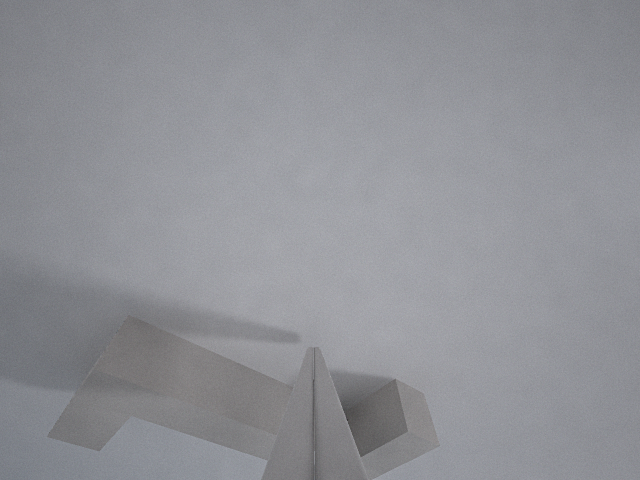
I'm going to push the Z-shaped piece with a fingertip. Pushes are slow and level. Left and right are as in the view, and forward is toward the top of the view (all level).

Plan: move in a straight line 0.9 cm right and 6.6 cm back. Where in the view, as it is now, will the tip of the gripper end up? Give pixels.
(332, 429)

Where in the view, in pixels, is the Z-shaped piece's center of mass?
(255, 412)

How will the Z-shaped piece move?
It slides, and turns clockwise by about 10° (seen from above).

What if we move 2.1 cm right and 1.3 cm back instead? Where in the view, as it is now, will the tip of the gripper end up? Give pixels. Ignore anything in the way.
(361, 368)
